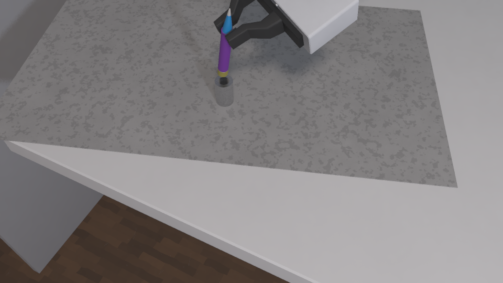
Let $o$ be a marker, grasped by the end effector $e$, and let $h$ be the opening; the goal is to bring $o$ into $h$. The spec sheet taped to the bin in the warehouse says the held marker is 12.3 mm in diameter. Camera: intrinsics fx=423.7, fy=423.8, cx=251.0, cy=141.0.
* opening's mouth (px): (223, 80)
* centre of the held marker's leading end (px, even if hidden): (222, 73)
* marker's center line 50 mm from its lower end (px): (225, 44)
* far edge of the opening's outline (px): (223, 76)
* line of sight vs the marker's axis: 37 degrees
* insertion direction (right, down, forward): [-0.01, 0.62, 0.79]
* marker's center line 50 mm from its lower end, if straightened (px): (220, 38)
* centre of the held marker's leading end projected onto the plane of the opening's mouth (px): (222, 80)

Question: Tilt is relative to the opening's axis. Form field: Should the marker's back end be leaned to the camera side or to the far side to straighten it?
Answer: The back end should be leaned 11° to the far side.

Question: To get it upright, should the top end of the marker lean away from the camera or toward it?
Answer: away

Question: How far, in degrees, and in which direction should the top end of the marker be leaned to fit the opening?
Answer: 6° to the left

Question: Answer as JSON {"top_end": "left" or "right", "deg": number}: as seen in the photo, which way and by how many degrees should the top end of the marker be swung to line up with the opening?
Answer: {"top_end": "left", "deg": 6}
